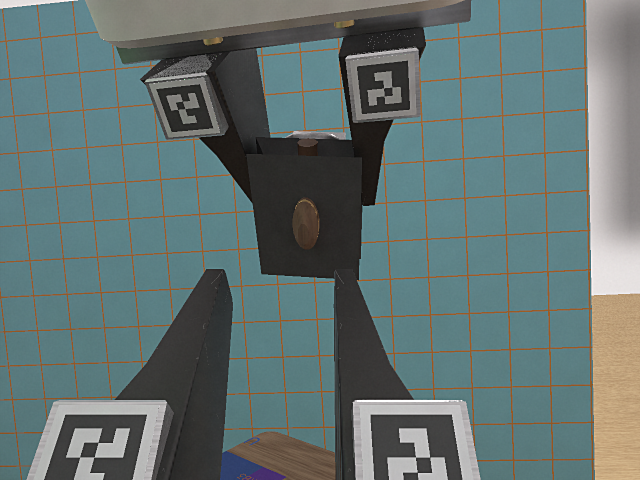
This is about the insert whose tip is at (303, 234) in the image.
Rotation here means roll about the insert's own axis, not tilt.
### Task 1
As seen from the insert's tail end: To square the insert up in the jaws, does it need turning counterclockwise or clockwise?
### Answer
clockwise
